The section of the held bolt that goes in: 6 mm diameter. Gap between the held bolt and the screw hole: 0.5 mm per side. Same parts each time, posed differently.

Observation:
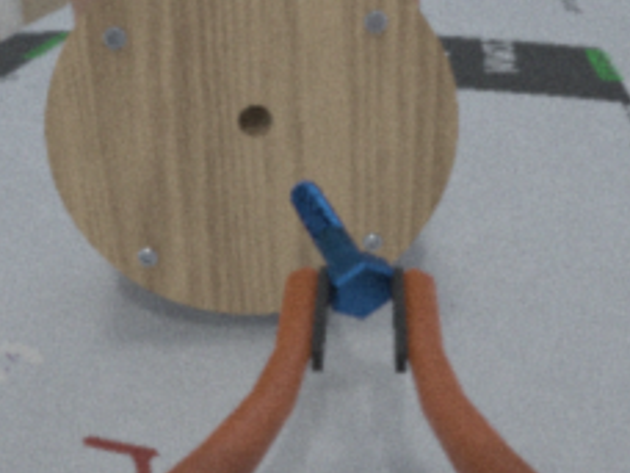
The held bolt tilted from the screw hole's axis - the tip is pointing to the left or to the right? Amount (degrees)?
11 degrees left
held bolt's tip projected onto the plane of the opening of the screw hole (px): (298, 159)

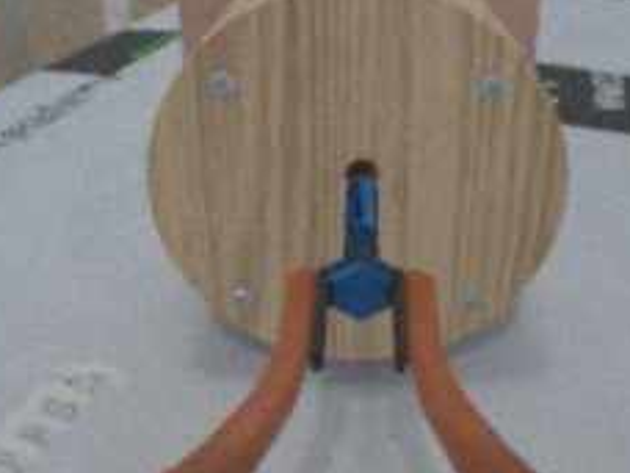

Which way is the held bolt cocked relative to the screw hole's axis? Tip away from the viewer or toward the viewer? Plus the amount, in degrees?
0 degrees

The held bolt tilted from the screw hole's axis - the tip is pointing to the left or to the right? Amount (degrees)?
0 degrees
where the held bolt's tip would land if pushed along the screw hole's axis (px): (362, 175)

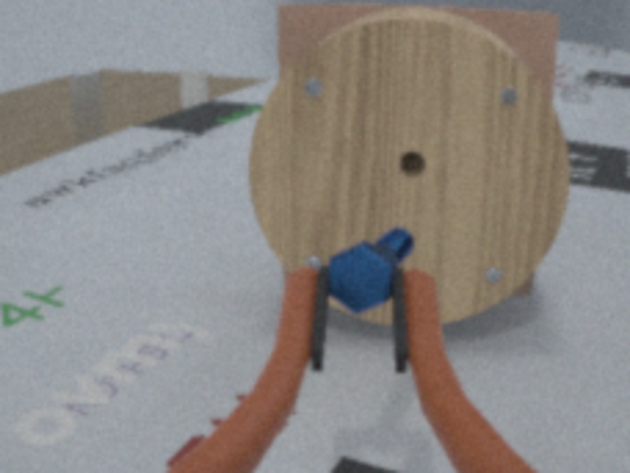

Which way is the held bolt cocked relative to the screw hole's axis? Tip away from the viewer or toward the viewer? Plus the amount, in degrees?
12 degrees away

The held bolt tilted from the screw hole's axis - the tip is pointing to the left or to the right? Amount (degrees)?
9 degrees right
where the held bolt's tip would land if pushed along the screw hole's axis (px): (411, 164)

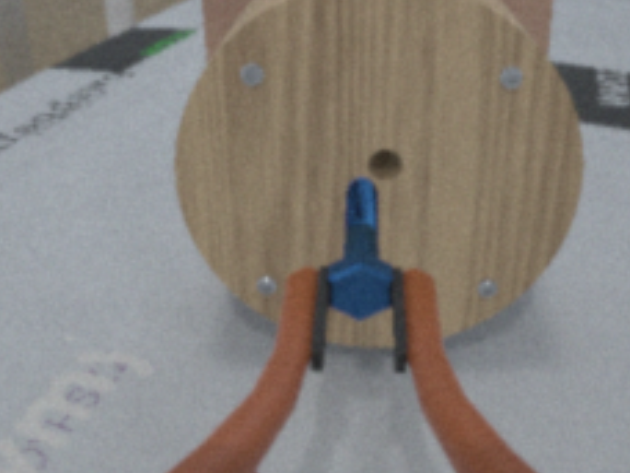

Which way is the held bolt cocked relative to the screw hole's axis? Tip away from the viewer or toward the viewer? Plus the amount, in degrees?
0 degrees

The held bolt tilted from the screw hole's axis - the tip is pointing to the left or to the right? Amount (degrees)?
0 degrees
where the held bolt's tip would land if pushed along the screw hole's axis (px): (362, 163)

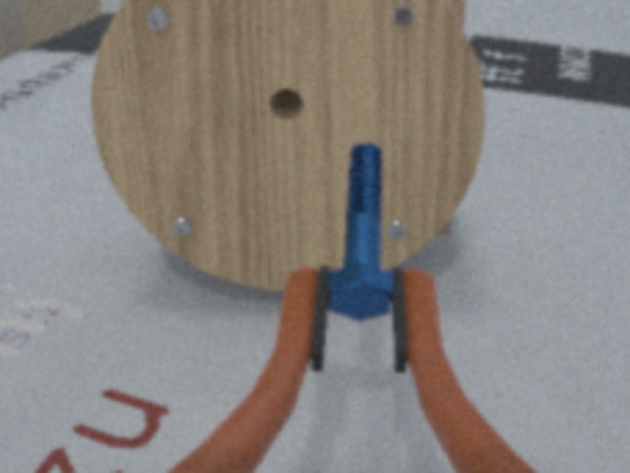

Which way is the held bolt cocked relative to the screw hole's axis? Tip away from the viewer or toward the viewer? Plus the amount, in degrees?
18 degrees toward
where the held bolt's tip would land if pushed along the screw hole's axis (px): (366, 107)

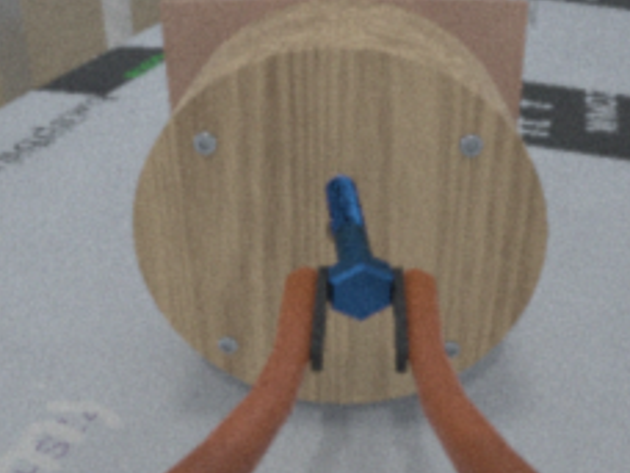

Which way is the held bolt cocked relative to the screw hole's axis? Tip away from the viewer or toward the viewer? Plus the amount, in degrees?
1 degree toward

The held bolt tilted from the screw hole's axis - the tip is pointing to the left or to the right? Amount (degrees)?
8 degrees left
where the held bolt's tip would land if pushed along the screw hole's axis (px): (341, 181)

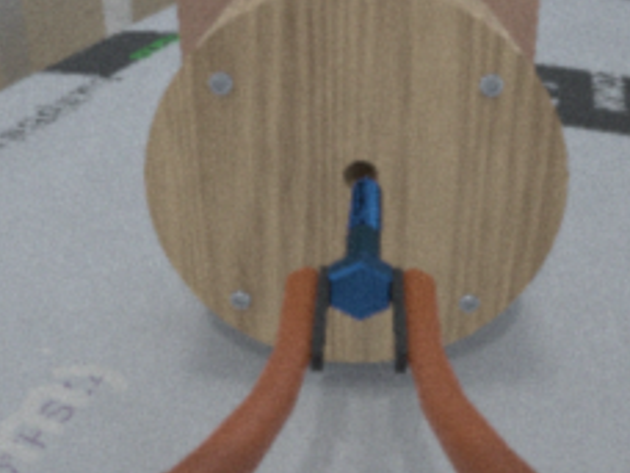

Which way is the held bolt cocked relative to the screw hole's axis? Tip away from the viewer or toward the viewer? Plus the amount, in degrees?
1 degree away

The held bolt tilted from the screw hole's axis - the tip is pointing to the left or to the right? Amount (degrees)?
2 degrees right
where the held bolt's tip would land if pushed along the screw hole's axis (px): (366, 178)

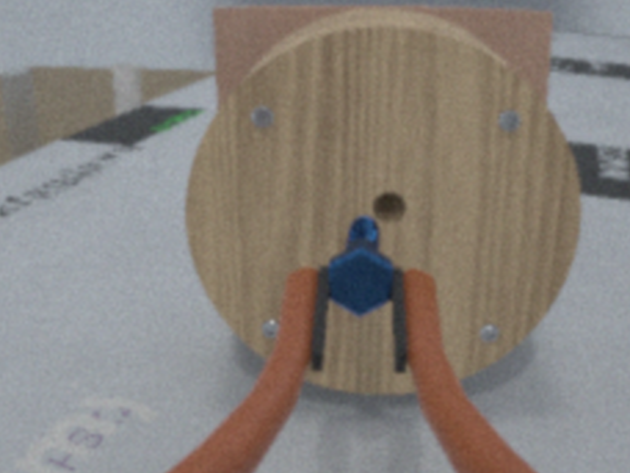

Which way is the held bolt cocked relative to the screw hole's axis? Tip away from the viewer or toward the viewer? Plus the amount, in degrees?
9 degrees away

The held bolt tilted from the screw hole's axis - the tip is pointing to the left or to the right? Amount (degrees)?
0 degrees
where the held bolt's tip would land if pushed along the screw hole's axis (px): (365, 205)
